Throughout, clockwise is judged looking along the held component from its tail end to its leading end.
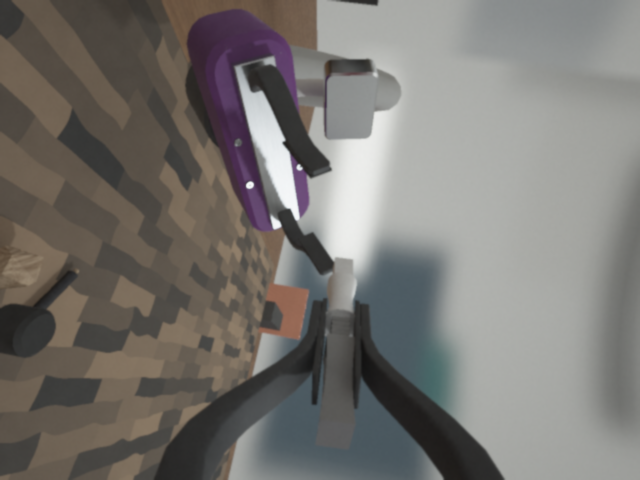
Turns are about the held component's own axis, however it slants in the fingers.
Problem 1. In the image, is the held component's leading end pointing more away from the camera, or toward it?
away
